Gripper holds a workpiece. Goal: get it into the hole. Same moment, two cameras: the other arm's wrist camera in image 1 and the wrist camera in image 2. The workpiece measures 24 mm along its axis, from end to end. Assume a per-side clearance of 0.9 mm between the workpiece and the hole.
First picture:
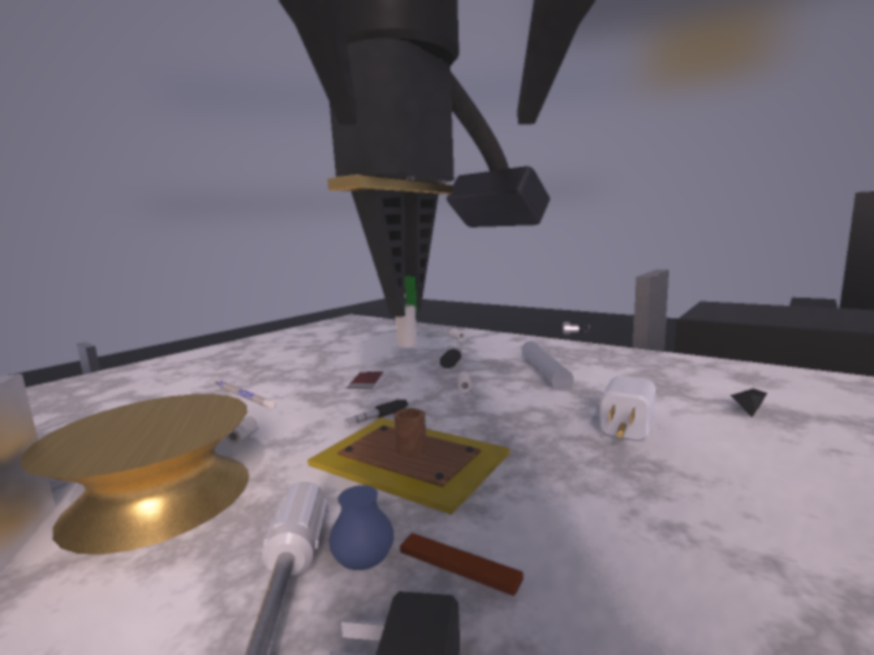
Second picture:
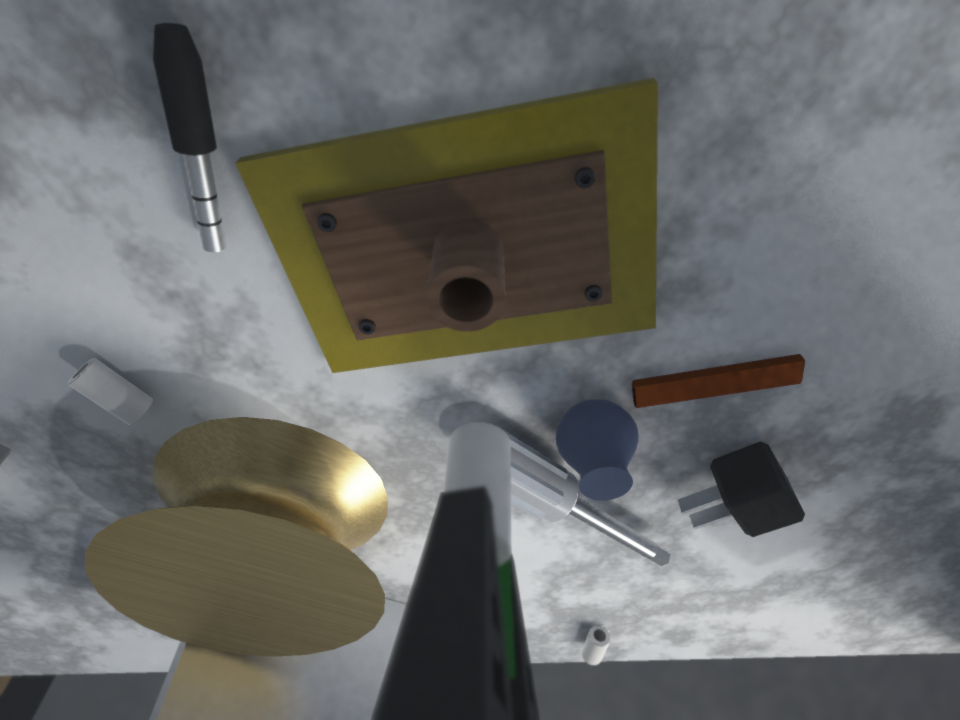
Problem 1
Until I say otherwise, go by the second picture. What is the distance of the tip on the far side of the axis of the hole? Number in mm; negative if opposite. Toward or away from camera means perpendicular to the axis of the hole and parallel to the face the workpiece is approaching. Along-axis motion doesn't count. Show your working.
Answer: The second picture: tip at (479, 444), hole at (466, 300)
The first picture: tip at (407, 344), hole at (409, 414)
Let g be the gap along the axis, d the offset away from the second picture's camera, and s the offset to the right in the second picture
s ≈ 3.9 mm
In the second picture it looks 27.7 mm out along the axis: 0.56 g + 0.83 d - 0.02 s = 27.7
In the first picture it looks 42.2 mm out along the axis: 0.92 g - 0.25 d - 0.3 s = 42.2
Solving: g = 47.5 mm, d = 1.4 mm
So: 1.4
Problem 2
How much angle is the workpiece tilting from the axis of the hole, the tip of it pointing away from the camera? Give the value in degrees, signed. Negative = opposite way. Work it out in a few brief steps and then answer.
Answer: If it were straight, the workpiece would be seen about 48° from end-on
It's seen about 47° from end-on
Its tail end leans 48 - 47 = 1° nearer to the camera, so its tip points further from the camera
So: 1
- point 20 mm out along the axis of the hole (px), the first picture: (407, 384)
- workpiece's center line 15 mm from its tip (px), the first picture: (405, 320)
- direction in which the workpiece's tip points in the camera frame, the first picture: [0.06, 0.98, 0.19]
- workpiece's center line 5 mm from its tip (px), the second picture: (478, 463)
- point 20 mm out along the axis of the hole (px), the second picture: (463, 349)
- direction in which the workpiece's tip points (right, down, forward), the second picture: [0.03, -0.63, 0.77]
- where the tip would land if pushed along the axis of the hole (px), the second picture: (481, 305)
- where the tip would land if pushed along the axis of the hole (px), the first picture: (411, 416)
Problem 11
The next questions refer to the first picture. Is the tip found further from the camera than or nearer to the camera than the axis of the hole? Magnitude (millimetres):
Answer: nearer, 3.9 mm
